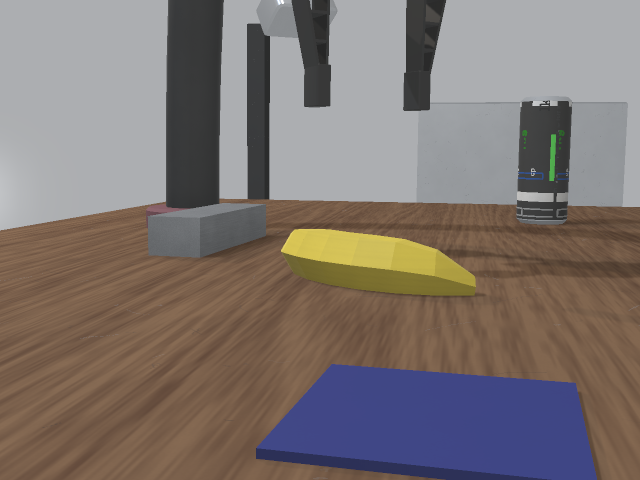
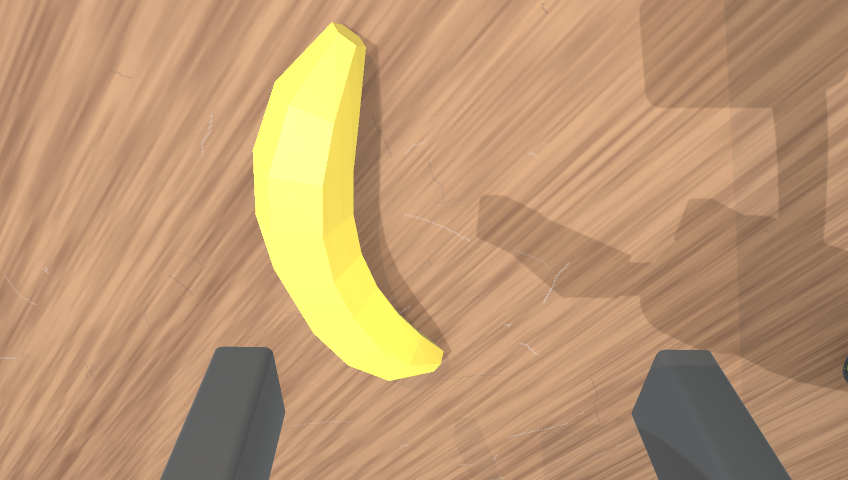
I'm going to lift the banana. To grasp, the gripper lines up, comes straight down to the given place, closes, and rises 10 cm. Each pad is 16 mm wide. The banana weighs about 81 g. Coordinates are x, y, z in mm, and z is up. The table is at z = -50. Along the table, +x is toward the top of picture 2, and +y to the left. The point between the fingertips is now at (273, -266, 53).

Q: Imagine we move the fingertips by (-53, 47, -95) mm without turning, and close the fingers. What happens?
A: It's held firmly, and lifts cleanly.

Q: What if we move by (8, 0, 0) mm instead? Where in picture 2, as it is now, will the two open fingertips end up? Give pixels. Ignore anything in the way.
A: (272, 351) and (653, 353)

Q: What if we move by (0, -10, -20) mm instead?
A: (346, 305) and (652, 308)
